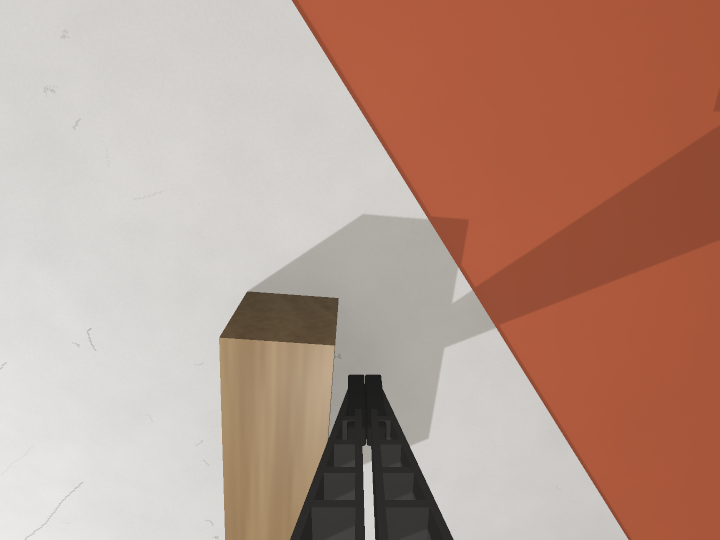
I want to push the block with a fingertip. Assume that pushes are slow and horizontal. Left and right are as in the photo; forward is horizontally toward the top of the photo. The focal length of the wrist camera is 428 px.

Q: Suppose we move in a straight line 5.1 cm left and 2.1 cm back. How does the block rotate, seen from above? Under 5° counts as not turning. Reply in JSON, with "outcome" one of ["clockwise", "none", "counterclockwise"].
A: {"outcome": "none"}
